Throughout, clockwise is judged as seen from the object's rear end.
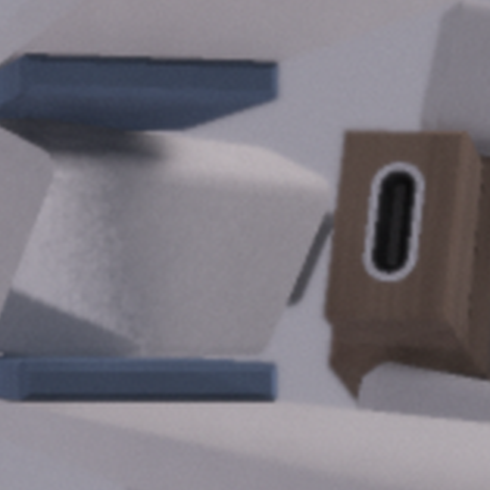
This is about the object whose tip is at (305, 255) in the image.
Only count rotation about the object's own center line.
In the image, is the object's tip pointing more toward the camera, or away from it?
away

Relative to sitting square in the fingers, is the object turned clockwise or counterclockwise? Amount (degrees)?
25° clockwise

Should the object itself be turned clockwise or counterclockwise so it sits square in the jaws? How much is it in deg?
25° counterclockwise
